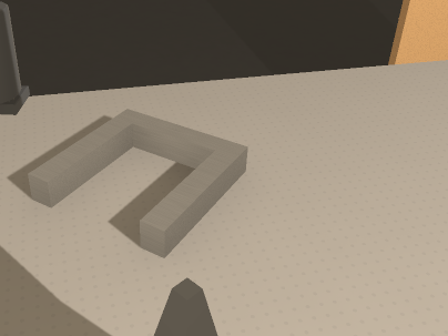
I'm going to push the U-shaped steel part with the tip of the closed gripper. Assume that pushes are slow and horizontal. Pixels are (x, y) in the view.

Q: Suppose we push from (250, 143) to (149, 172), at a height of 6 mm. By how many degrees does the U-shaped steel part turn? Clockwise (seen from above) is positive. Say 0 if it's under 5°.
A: 0
